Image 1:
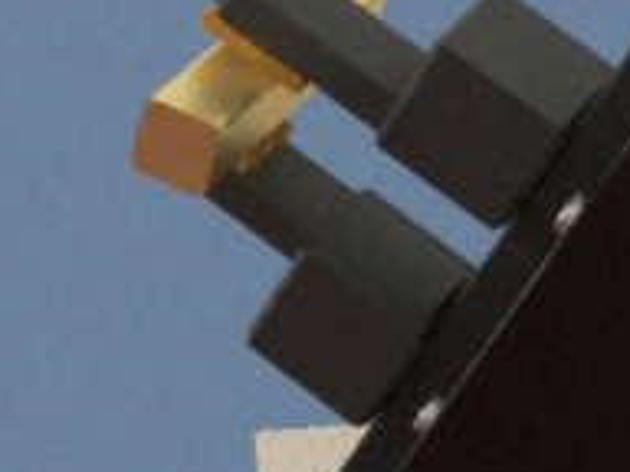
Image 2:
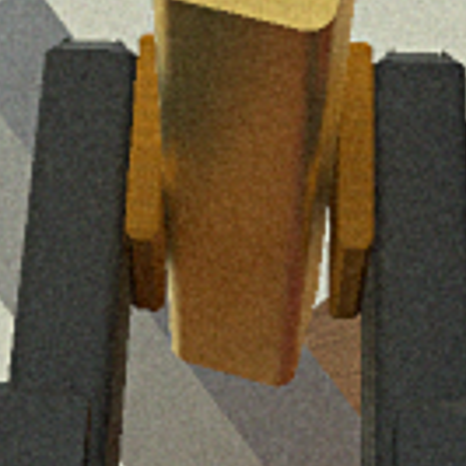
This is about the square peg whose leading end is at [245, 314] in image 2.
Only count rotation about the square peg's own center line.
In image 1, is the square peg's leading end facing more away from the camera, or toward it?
toward

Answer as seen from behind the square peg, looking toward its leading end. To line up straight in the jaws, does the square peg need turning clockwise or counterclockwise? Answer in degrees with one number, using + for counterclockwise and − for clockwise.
+14

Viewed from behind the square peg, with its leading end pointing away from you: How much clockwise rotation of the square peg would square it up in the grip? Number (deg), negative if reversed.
-14

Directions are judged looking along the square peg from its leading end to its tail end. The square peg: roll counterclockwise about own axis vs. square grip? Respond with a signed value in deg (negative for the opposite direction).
+14
